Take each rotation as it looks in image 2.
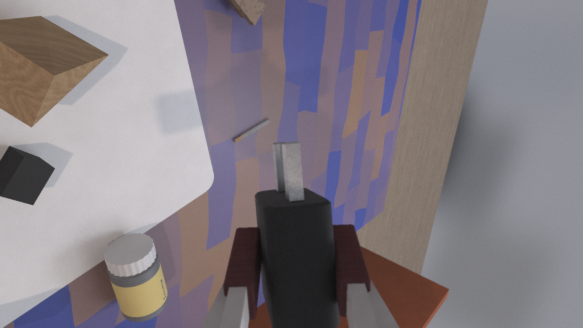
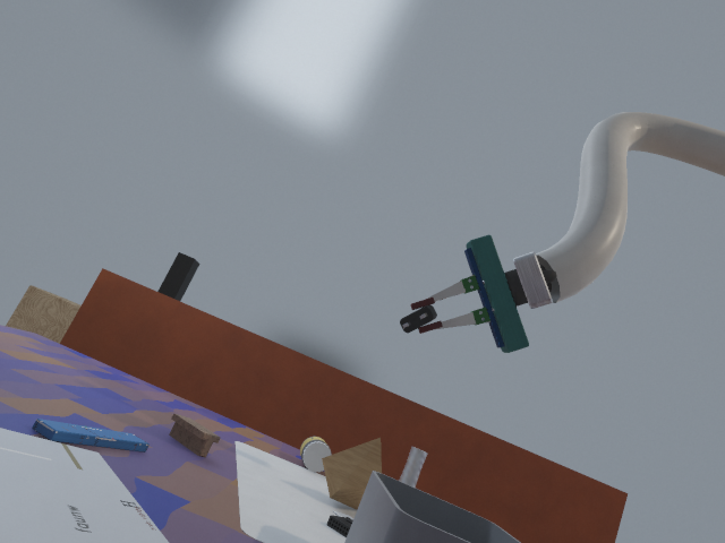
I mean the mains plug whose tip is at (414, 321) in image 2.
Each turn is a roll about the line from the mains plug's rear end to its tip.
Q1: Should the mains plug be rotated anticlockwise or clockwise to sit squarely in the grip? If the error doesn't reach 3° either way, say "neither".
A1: clockwise
